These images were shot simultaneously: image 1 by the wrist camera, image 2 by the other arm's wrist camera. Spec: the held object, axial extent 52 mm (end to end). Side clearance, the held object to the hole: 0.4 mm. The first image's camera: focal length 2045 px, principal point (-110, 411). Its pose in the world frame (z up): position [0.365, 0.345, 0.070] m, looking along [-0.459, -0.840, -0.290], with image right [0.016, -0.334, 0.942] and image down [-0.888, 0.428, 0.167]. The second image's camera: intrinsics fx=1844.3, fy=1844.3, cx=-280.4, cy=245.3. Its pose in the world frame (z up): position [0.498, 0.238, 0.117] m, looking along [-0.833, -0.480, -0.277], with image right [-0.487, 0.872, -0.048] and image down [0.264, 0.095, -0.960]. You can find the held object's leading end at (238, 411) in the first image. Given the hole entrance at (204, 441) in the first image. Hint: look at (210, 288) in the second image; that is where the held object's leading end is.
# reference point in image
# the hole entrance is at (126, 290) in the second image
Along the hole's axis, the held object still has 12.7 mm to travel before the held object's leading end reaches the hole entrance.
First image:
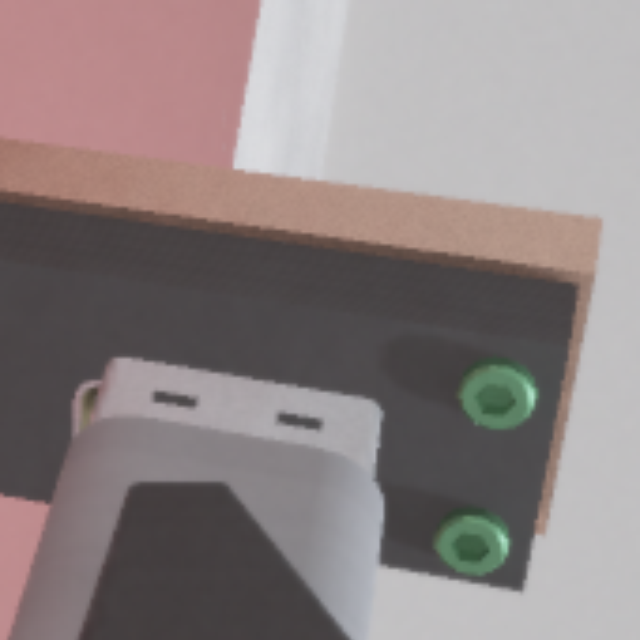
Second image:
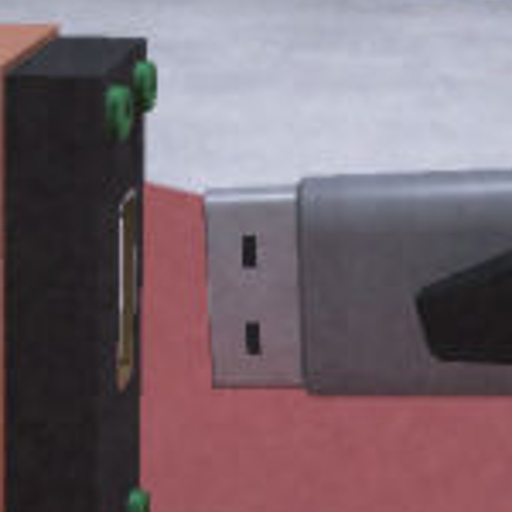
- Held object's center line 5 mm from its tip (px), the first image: (231, 445)
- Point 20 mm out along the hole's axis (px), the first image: (157, 558)
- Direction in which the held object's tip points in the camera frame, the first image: [0.26, -0.59, 0.76]
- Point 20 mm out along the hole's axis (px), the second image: (283, 302)
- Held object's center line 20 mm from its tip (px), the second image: (382, 285)
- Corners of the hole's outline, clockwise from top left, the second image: (134, 190), (131, 368), (118, 390), (120, 206)
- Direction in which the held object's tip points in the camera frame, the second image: [-0.94, 0.03, 0.34]
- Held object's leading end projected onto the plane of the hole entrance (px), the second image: (107, 280)
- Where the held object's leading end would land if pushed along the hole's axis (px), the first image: (265, 341)

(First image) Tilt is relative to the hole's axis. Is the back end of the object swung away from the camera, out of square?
Yes

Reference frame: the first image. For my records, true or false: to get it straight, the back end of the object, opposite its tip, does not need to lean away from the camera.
True

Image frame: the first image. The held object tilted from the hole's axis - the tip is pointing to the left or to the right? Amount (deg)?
Left, 5 degrees

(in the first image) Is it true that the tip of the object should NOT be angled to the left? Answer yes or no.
yes

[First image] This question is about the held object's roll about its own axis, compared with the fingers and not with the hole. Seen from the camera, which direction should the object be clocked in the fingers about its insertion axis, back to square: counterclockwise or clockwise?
counterclockwise

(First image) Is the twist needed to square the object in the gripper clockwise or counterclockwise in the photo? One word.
counterclockwise

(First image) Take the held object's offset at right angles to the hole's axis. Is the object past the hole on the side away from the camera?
No

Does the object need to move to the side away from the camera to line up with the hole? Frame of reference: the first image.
Yes

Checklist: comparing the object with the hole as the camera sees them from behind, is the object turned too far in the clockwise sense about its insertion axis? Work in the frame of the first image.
Yes

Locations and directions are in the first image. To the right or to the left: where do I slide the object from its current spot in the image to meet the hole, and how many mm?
To the left, 1.9 mm

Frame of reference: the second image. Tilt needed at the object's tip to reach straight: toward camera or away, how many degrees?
Away, 3°

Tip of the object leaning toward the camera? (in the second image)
Yes
